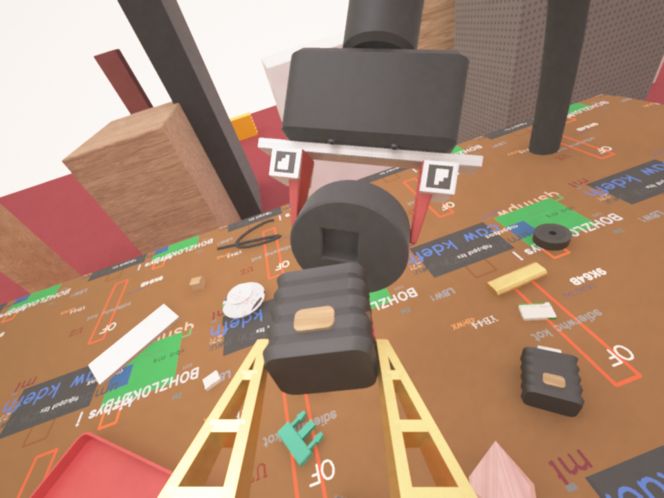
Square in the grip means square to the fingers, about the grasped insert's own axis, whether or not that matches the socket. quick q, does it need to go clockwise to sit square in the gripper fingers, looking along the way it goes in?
yes

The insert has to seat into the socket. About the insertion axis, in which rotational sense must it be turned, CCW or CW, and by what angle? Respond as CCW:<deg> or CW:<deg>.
CW:11

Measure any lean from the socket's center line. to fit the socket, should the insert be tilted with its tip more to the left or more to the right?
right

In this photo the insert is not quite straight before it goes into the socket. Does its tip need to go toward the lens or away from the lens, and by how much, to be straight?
Toward the lens, 4°

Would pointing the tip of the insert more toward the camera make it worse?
No

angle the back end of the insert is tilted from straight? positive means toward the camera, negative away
+4°

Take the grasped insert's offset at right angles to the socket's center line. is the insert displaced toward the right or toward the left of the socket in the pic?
toward the left

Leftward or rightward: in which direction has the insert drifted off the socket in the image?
Leftward

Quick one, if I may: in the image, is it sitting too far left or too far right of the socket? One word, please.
left

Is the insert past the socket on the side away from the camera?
Yes
